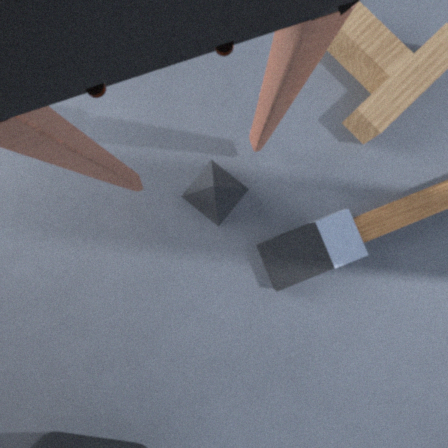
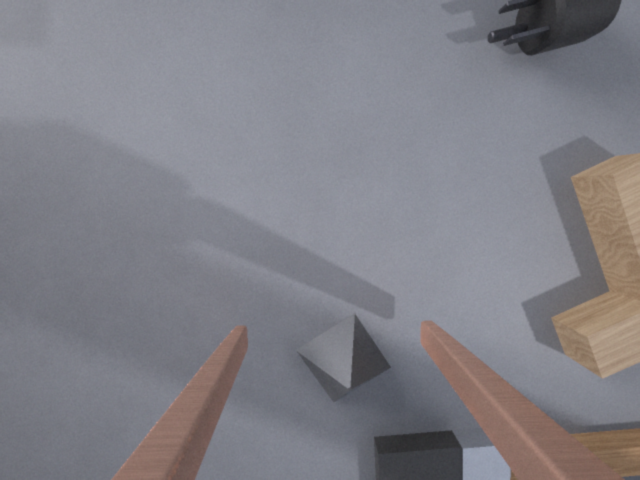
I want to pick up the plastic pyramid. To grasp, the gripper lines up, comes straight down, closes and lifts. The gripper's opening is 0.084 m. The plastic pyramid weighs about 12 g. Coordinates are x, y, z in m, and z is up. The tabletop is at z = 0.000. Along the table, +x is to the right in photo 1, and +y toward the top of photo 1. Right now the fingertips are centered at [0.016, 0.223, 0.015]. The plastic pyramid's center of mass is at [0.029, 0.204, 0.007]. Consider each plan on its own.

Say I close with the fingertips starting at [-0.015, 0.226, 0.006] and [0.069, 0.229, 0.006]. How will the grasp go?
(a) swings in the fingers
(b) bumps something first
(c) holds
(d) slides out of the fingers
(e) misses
d

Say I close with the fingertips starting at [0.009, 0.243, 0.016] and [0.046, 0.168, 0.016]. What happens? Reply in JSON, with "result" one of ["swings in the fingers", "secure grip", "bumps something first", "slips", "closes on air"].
{"result": "slips"}
